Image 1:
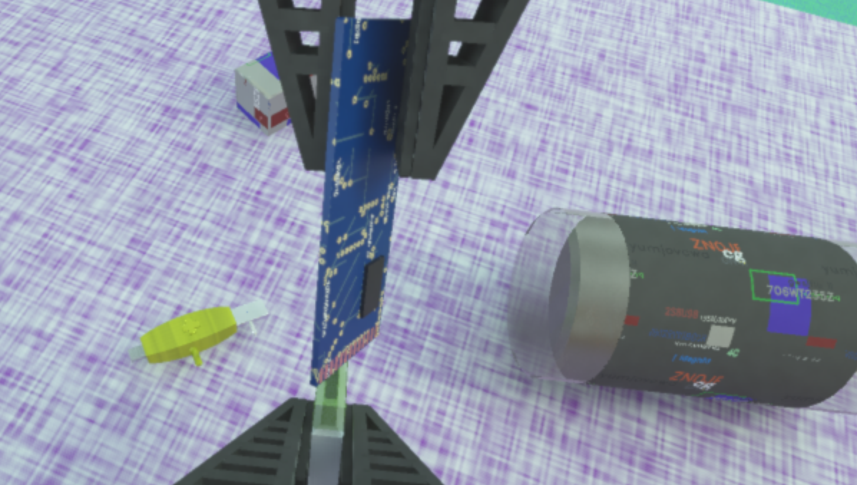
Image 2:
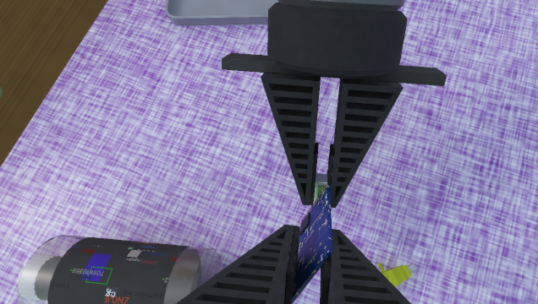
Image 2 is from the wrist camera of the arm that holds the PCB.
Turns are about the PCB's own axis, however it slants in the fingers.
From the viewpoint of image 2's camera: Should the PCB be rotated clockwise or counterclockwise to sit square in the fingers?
counterclockwise
